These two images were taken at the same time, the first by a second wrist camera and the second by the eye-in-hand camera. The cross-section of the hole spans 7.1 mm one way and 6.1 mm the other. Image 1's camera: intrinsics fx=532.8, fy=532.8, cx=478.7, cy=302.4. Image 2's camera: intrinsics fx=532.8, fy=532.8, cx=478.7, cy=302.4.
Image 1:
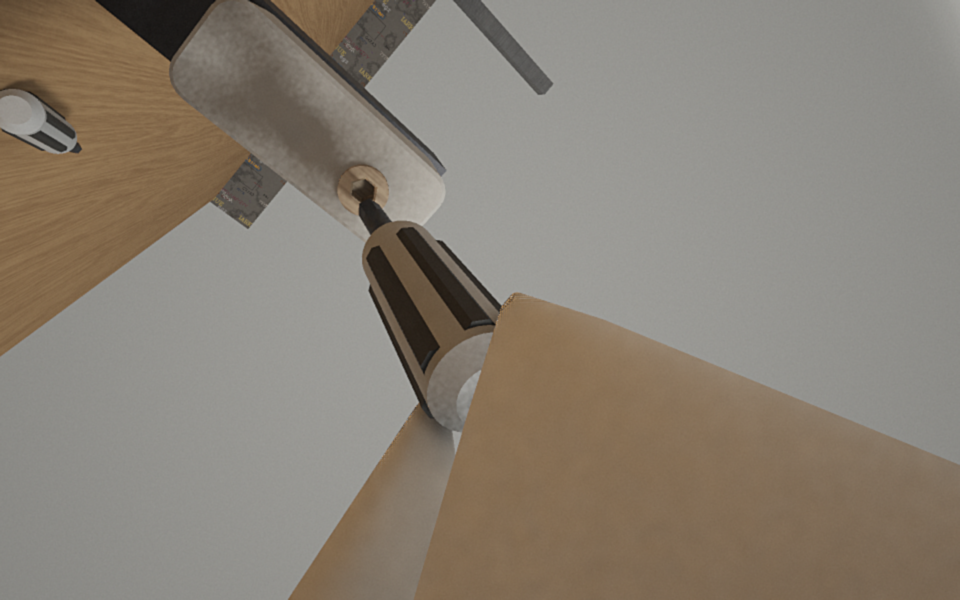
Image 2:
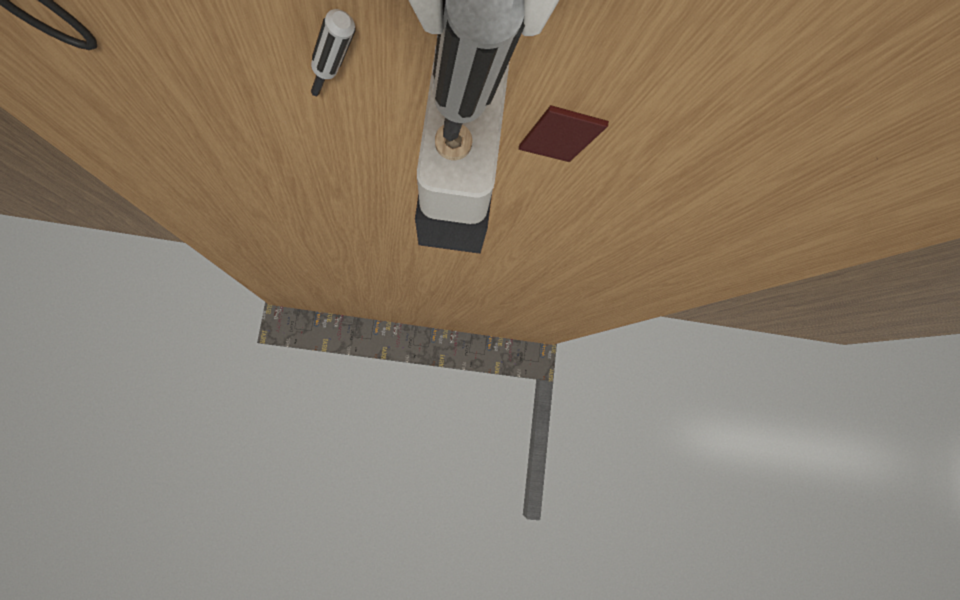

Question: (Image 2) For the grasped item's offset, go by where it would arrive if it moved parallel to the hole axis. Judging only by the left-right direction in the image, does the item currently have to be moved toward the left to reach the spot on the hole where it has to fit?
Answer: No
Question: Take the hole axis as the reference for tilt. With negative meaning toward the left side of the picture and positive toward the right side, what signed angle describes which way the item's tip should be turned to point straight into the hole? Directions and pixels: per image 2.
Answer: +4°
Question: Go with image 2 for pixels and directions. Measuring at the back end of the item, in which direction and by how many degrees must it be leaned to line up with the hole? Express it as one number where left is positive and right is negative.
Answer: +4°
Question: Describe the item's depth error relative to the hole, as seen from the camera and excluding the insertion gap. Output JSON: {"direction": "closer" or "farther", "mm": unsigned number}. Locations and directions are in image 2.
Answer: {"direction": "closer", "mm": 3}
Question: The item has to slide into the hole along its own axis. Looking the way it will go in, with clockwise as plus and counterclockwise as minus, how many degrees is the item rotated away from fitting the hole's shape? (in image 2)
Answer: -6°
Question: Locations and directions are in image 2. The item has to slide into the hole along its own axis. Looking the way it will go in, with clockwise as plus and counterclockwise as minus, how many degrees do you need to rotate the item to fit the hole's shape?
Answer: +6°
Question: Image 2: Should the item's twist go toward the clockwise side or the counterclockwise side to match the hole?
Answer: clockwise
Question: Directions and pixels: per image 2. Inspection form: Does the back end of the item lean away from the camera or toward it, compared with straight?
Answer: The back end leans 10° toward the camera.
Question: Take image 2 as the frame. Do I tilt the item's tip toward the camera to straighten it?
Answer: Yes.
